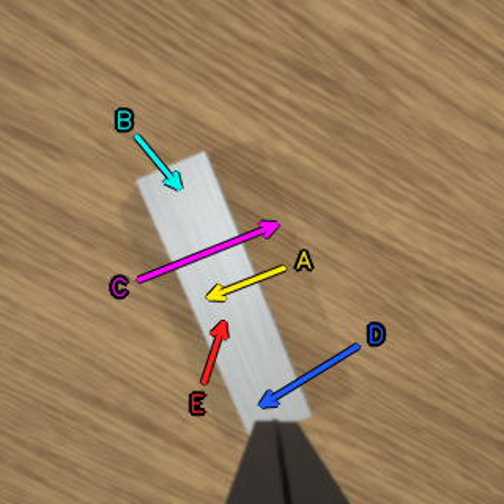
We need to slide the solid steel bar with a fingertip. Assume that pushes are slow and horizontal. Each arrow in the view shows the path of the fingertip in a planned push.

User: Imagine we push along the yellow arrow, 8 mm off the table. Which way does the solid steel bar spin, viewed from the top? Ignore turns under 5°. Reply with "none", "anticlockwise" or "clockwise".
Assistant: anticlockwise
